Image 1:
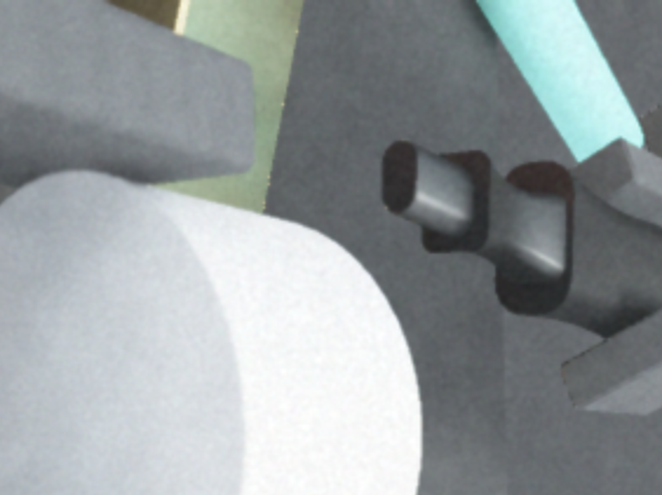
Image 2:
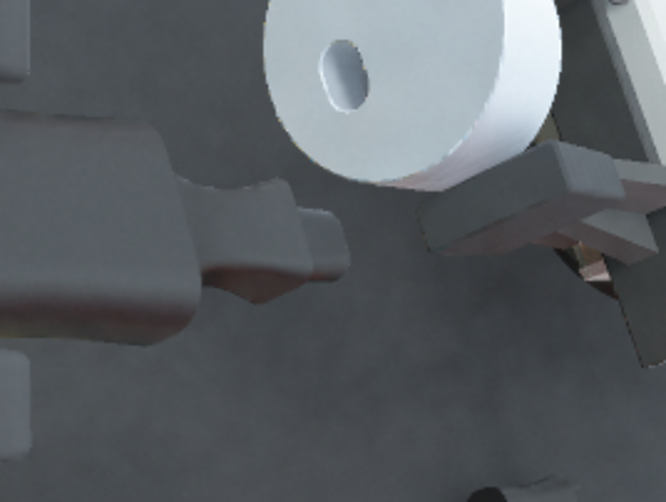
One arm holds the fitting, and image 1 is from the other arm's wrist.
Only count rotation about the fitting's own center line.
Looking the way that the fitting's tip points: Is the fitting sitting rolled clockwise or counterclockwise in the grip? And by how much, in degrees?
24 deg counterclockwise
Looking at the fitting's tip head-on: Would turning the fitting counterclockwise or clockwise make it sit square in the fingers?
Counterclockwise
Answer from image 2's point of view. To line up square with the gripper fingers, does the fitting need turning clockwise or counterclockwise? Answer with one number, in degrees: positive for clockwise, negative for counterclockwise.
24
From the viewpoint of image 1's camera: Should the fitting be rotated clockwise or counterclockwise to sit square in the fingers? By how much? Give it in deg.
24 deg counterclockwise
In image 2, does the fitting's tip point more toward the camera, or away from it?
Away
